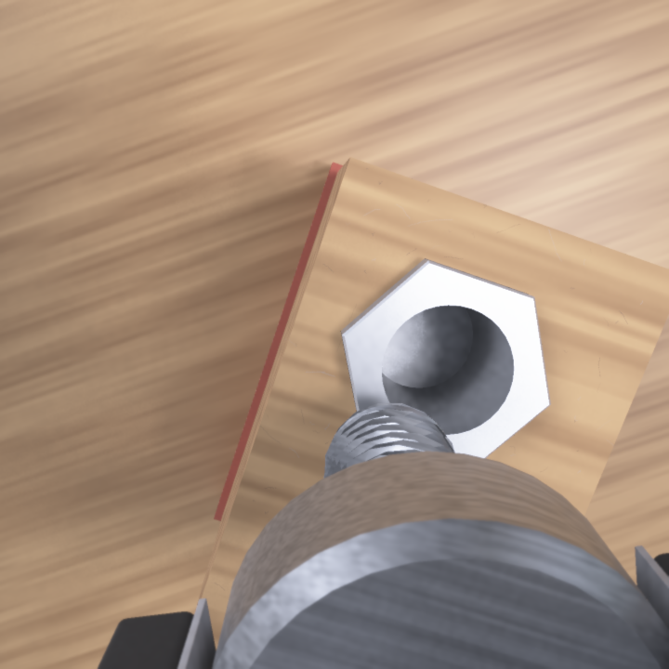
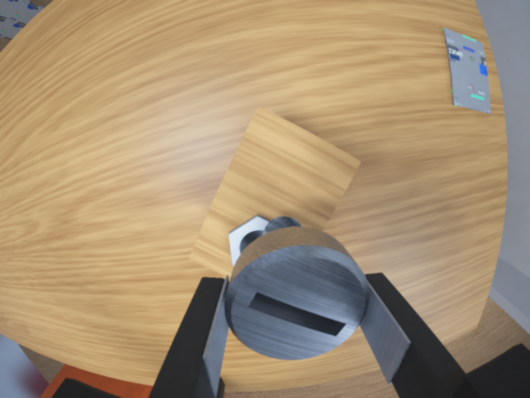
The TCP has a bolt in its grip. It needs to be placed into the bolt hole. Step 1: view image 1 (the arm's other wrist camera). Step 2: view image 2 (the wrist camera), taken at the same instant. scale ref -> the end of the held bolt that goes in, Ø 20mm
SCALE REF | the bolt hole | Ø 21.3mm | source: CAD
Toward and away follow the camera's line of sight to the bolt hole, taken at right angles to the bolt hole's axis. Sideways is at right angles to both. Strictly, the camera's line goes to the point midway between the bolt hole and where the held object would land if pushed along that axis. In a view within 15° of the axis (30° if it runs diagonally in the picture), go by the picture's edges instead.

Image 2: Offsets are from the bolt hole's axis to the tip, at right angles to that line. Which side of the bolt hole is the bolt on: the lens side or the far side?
the lens side
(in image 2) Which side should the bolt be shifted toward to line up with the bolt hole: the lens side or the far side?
the far side
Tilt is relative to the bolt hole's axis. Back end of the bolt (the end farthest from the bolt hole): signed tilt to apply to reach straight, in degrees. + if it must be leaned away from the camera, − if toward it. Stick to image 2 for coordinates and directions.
2°
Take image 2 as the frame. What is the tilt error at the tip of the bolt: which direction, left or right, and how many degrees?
Left, 2°
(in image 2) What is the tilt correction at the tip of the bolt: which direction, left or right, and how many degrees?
Right, 2°
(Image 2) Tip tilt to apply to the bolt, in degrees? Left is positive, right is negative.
-2°
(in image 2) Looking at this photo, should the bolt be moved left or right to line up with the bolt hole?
It should be moved left.
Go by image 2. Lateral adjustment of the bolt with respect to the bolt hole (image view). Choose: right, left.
Left
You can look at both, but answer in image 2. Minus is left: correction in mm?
-11.6 mm
